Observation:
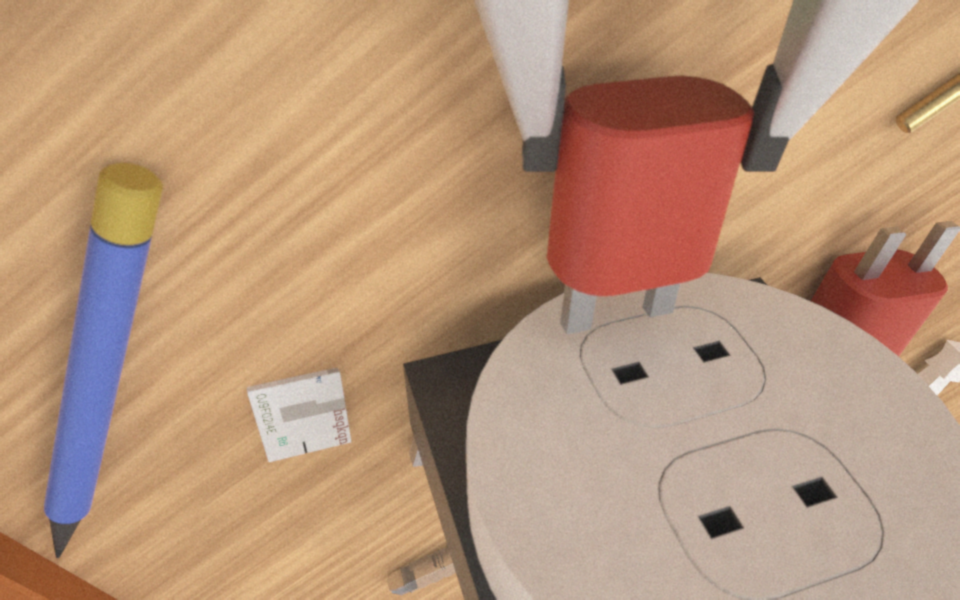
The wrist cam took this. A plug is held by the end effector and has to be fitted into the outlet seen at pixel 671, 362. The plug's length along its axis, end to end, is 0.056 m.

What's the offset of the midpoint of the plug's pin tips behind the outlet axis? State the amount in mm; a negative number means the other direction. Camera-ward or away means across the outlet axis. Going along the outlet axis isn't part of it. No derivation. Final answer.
3.5
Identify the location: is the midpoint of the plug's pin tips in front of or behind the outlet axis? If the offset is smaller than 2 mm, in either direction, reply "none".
Behind
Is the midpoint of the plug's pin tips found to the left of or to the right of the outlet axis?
Left
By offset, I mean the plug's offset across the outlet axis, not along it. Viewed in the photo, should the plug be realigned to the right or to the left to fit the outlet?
Right
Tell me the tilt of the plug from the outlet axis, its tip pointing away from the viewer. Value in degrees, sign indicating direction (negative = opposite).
-5
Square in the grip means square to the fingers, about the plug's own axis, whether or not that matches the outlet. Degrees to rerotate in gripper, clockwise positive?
+18°
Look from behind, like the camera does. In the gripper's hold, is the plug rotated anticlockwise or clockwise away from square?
It's rotated anticlockwise by 18 degrees.
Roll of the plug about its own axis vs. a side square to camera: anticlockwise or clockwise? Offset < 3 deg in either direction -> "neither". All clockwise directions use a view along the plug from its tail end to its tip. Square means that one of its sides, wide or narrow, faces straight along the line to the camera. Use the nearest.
Anticlockwise
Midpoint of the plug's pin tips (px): (616, 319)
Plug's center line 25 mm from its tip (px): (633, 234)
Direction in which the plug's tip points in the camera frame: [-0.03, 0.78, 0.63]
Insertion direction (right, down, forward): [0.00, 0.72, 0.70]
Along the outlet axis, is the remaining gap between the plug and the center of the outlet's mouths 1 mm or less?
No
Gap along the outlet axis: 6.5 mm
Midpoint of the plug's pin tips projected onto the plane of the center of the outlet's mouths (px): (613, 338)
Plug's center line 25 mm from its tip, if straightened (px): (631, 240)
